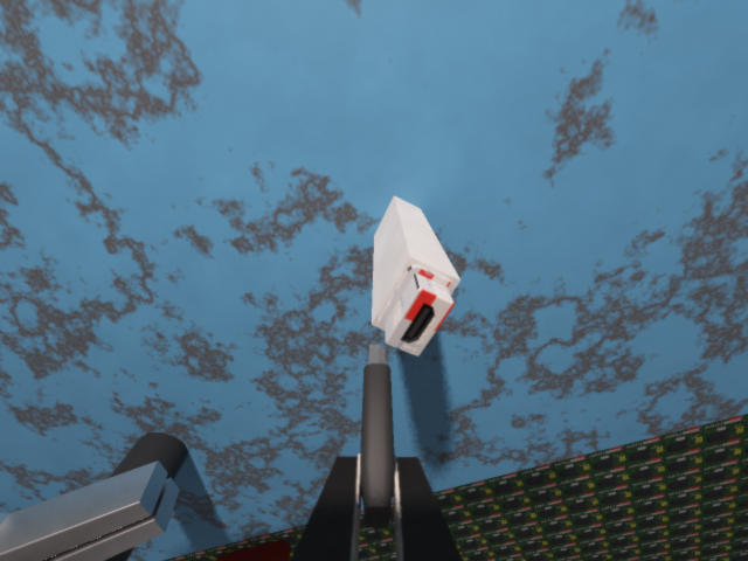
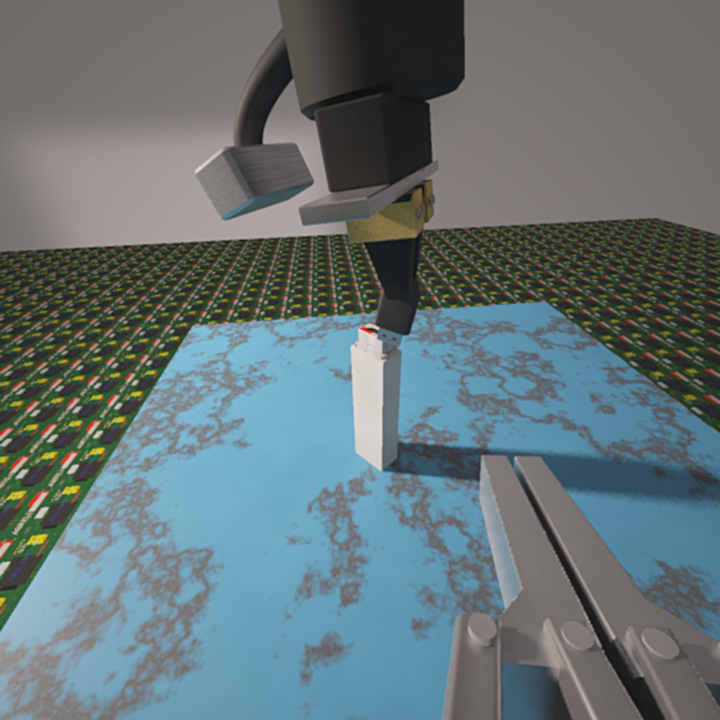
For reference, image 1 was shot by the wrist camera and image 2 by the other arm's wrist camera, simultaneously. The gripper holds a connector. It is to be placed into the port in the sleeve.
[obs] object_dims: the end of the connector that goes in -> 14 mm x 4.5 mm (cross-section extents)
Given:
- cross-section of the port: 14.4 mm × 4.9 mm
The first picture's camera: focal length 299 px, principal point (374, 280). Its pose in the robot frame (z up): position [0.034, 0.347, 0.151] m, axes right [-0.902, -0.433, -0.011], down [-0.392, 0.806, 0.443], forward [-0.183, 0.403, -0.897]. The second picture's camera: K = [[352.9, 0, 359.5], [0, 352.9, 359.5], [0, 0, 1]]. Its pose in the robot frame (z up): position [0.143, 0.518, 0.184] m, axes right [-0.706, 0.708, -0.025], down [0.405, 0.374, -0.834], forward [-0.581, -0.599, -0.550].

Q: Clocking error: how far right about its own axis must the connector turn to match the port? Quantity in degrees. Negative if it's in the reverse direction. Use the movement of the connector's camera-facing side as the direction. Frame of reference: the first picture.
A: 26
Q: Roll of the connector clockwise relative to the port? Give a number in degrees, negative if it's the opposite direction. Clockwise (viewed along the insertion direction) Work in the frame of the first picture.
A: -26
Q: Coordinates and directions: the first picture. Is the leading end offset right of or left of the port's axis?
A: left
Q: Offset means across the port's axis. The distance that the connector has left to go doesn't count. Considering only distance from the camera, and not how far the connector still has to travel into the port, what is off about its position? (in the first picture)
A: It is too far from the camera
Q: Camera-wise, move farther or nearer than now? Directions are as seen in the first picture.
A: Nearer
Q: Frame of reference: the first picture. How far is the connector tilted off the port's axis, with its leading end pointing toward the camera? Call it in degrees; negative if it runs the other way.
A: 11
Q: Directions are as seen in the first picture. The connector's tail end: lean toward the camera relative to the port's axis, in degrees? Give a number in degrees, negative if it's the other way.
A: -11
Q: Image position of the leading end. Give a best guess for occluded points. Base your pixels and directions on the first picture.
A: (377, 358)
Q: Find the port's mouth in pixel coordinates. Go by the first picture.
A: (418, 325)
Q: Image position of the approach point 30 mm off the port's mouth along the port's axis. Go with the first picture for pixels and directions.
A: (437, 410)
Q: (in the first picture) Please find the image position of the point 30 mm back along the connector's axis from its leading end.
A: (377, 467)
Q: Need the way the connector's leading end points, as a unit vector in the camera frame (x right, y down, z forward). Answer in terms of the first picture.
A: [0.01, -0.61, 0.79]
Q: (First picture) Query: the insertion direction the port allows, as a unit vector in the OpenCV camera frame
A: [0.01, -0.44, 0.90]
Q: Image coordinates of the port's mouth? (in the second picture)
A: (376, 331)
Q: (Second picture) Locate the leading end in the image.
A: (388, 341)
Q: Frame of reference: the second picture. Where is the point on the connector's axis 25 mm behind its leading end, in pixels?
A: (398, 303)
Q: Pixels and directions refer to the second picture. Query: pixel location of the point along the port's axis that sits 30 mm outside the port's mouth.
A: (376, 285)
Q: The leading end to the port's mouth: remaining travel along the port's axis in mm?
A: 1.5 mm
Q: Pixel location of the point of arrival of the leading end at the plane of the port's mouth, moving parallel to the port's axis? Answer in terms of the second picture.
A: (388, 343)
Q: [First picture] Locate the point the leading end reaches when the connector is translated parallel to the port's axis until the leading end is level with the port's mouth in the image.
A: (377, 355)
